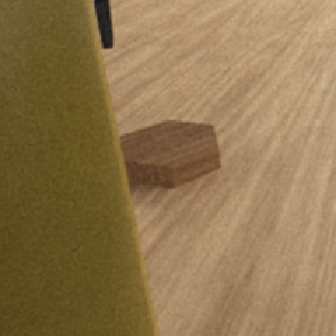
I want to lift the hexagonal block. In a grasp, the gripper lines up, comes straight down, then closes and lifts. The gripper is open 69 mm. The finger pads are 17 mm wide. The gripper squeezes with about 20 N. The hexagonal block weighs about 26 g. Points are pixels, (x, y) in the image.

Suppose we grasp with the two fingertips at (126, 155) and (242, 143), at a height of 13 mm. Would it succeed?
No.
